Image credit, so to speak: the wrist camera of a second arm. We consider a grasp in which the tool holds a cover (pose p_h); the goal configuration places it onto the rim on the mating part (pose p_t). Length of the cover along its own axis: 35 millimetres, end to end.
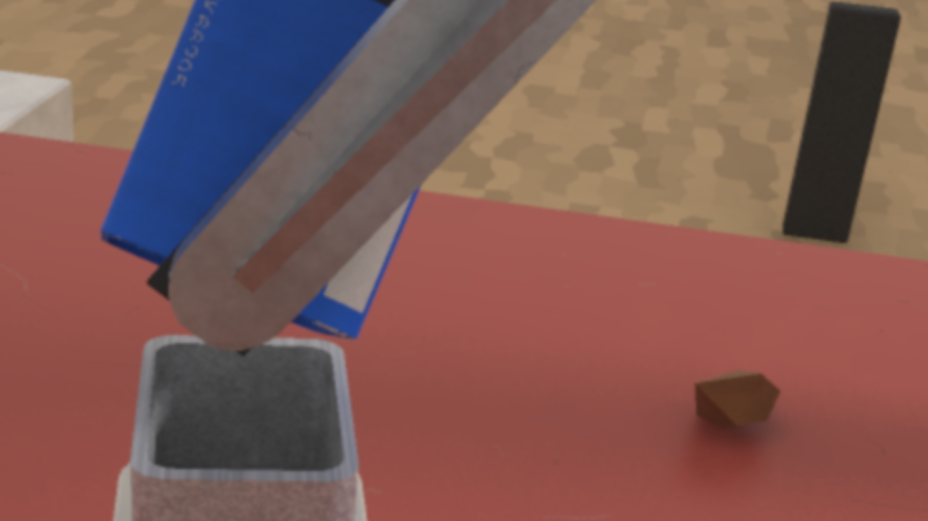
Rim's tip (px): (244, 402)
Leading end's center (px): (219, 287)
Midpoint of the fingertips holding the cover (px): (200, 232)
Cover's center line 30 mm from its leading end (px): (314, 59)
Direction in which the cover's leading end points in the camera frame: [-0.39, 0.92, 0.05]
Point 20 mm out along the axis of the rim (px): (248, 257)
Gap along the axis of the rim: 15.8 mm
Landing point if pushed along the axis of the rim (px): (217, 401)
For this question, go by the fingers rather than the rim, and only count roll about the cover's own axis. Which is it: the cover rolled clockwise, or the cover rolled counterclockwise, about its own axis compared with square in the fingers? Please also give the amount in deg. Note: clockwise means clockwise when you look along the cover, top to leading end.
Clockwise, 5 deg
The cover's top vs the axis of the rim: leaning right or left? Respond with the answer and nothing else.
Right
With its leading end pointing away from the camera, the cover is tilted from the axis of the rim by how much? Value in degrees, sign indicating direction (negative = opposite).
-26
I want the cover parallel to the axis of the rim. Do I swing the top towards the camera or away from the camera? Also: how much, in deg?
Towards, 26 deg
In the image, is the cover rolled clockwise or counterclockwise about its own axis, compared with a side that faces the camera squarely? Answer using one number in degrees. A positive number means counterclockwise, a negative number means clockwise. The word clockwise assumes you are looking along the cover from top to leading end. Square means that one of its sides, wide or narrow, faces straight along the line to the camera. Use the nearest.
4
